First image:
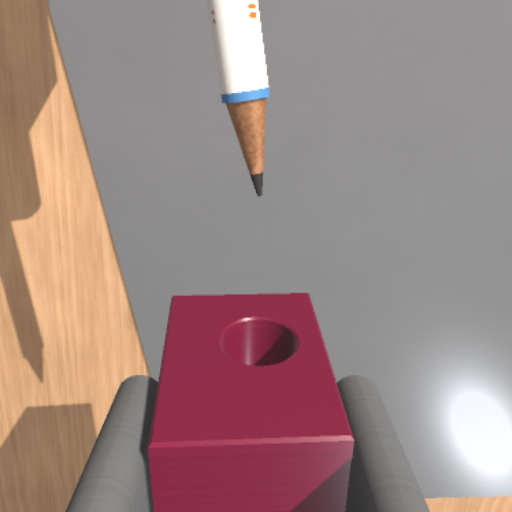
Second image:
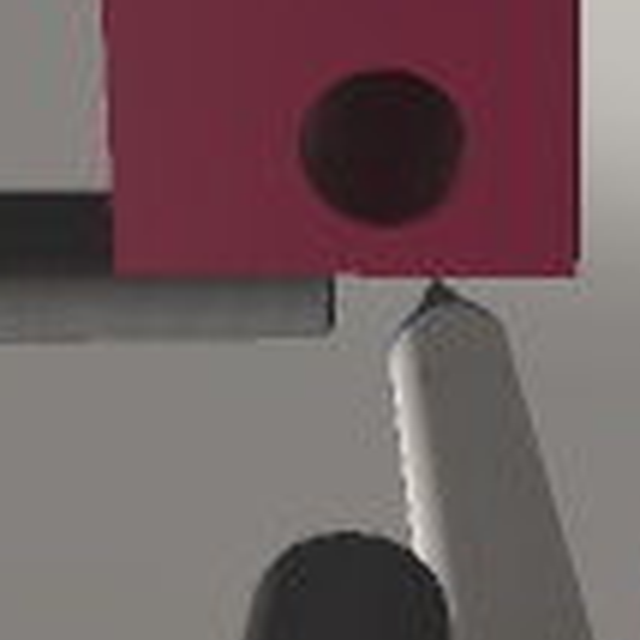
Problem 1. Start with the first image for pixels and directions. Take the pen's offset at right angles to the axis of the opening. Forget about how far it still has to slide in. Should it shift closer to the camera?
Yes
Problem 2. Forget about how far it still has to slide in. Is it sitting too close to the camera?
No
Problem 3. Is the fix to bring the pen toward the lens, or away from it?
Toward the lens, 6.2 mm.
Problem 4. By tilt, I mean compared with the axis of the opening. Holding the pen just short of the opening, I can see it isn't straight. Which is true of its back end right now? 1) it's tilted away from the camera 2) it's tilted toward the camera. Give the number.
1
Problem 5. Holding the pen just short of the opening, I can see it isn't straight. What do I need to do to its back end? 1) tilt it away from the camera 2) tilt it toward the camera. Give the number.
2
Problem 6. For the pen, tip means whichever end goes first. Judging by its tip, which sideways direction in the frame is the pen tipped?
Right
